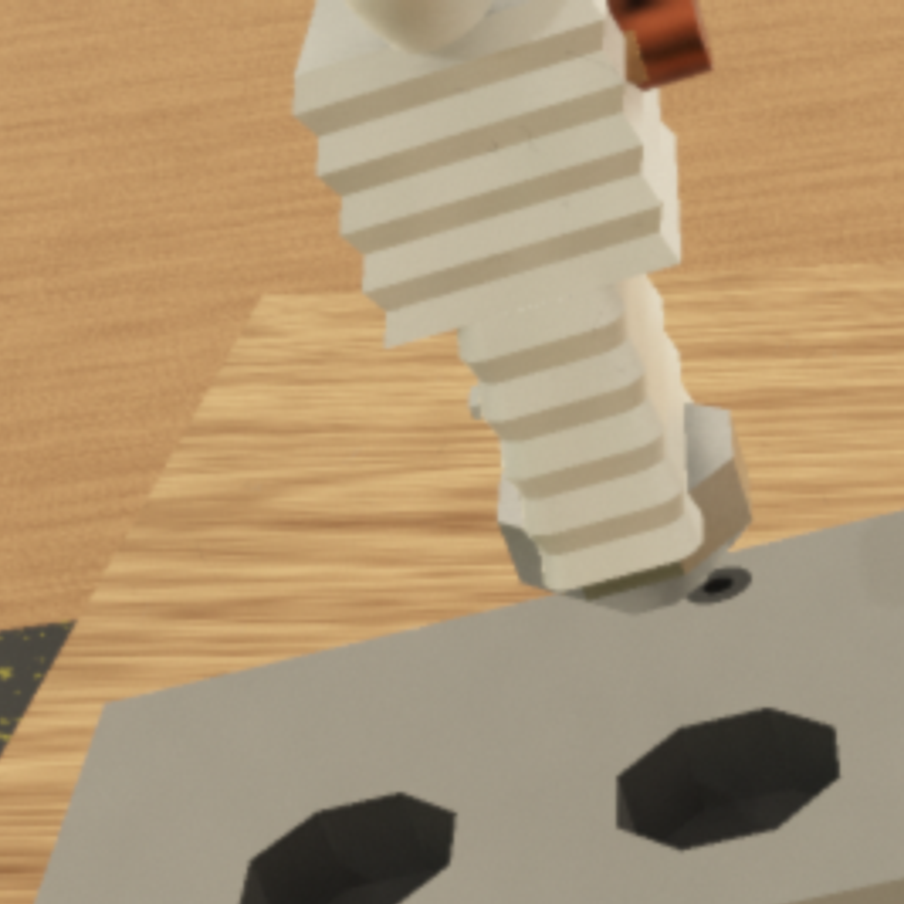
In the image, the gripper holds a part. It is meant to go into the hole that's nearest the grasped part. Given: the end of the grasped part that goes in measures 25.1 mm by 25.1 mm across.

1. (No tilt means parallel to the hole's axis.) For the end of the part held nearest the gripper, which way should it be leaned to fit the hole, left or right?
right

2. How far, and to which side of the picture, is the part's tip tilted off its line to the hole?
2° to the right

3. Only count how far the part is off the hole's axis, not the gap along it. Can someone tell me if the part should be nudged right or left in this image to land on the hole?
It should be nudged right.

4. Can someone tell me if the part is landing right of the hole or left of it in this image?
It's landing left of it.

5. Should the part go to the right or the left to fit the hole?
It should go to the right.

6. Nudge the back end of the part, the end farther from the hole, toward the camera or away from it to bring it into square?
Away from it

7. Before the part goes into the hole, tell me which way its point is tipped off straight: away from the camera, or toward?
Away
